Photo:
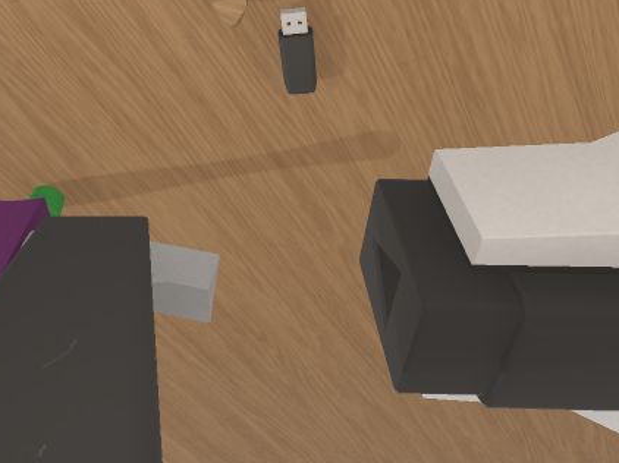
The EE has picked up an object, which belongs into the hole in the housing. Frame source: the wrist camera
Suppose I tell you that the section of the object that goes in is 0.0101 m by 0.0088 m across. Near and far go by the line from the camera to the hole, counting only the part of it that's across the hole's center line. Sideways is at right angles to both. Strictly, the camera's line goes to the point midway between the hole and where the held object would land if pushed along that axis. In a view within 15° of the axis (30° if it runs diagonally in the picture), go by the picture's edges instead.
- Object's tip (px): (212, 288)
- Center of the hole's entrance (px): (385, 279)
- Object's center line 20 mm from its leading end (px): (92, 264)
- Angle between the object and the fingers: 103°
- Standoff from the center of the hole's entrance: 27.3 mm
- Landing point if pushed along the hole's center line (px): (390, 292)

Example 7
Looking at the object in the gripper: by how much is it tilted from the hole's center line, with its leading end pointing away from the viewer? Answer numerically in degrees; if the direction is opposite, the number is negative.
-8

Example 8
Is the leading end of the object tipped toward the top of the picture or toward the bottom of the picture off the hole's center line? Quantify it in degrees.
9° down

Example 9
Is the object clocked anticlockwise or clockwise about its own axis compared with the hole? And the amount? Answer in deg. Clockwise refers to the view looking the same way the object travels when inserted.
8° clockwise

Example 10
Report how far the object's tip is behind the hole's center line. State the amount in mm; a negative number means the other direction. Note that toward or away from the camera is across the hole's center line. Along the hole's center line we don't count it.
-1.6

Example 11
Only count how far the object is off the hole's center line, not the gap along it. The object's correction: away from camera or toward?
Away from the camera.

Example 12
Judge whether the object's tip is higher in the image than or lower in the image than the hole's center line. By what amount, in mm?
1.9 mm lower
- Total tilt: 12°
